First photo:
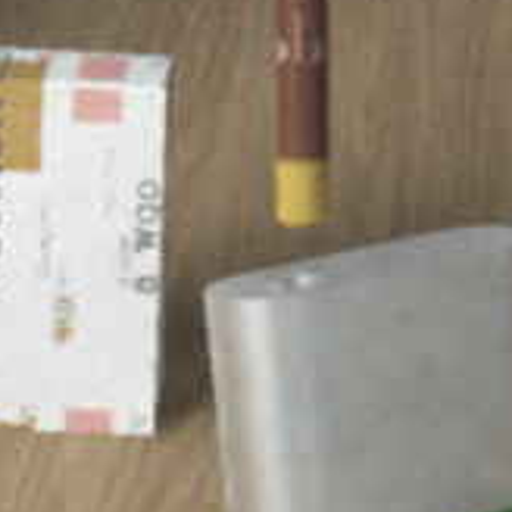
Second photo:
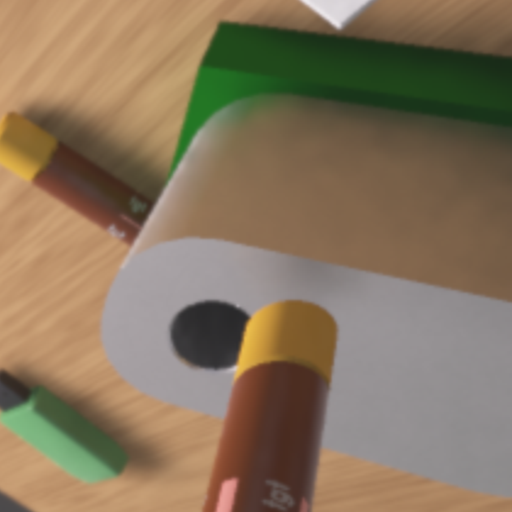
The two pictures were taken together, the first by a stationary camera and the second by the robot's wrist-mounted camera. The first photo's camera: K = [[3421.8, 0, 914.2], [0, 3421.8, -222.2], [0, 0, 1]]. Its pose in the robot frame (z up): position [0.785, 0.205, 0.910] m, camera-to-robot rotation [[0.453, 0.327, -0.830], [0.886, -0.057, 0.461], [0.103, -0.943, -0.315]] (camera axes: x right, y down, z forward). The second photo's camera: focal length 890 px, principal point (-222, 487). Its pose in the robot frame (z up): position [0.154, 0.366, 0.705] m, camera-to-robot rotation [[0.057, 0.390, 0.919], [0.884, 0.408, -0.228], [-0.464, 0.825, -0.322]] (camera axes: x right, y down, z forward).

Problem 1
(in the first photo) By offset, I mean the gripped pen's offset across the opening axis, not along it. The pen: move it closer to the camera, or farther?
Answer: Closer

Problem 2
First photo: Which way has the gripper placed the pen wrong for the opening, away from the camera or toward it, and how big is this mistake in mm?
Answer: Away from the camera, 11.9 mm.

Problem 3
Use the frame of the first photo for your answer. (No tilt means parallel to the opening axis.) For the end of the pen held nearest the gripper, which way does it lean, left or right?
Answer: right

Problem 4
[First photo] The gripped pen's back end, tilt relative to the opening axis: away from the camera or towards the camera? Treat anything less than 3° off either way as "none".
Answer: none

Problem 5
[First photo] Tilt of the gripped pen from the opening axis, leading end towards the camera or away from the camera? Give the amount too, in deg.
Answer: 1° away

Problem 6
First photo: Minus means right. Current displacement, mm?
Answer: -3.1 mm

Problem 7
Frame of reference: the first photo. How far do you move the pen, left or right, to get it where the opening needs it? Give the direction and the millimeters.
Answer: 3.1 mm left
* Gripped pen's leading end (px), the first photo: (304, 222)
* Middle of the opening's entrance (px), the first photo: (292, 280)
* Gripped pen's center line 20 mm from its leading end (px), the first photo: (303, 113)
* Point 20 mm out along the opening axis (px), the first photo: (280, 169)
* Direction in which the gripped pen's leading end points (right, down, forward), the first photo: [0.00, 1.00, 0.08]
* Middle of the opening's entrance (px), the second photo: (212, 337)
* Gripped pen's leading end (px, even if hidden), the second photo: (291, 328)
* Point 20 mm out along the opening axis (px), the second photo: (175, 427)
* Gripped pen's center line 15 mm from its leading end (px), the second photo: (275, 411)
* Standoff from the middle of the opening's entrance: 7.9 mm
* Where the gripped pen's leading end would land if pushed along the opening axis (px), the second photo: (303, 293)
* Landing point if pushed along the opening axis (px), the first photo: (308, 265)
